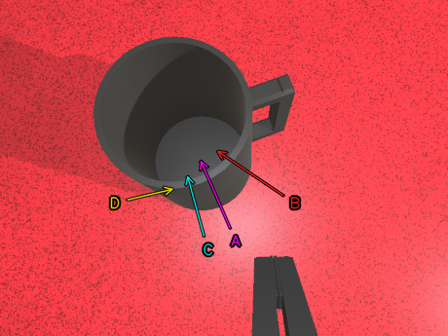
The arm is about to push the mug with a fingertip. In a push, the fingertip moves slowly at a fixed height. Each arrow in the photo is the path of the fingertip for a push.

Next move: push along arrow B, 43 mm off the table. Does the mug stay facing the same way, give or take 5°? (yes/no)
yes
